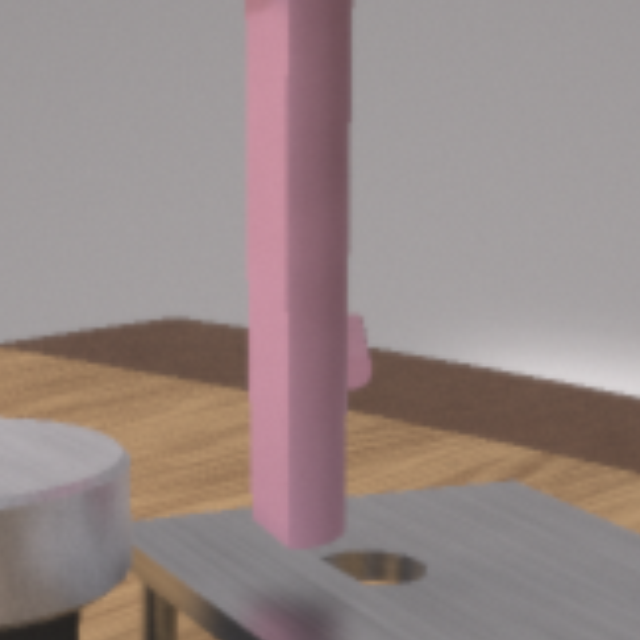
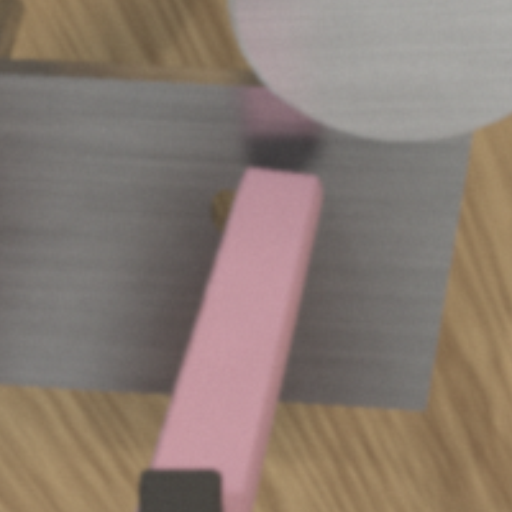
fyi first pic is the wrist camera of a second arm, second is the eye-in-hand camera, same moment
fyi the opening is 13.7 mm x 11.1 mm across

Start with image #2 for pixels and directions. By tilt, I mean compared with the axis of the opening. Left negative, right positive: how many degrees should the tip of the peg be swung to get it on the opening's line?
-7°

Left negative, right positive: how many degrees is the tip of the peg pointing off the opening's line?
7°

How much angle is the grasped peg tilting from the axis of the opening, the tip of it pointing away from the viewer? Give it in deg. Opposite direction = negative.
6

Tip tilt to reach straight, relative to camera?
6° toward the camera.

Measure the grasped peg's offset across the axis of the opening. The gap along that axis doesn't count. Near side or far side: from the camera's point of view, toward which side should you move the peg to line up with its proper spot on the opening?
Far side

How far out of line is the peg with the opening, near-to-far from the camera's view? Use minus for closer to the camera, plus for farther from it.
-9 mm
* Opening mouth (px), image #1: [372, 567]
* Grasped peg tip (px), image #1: [295, 527]
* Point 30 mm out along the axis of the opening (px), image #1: [384, 325]
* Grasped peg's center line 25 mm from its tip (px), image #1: [294, 330]
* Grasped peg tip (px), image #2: [281, 192]
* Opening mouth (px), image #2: [255, 212]
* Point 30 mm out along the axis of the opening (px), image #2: [244, 361]
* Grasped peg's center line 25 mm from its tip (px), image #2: [252, 299]
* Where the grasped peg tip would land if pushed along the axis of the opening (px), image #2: [282, 169]
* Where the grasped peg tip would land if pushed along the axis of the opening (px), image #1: [294, 566]
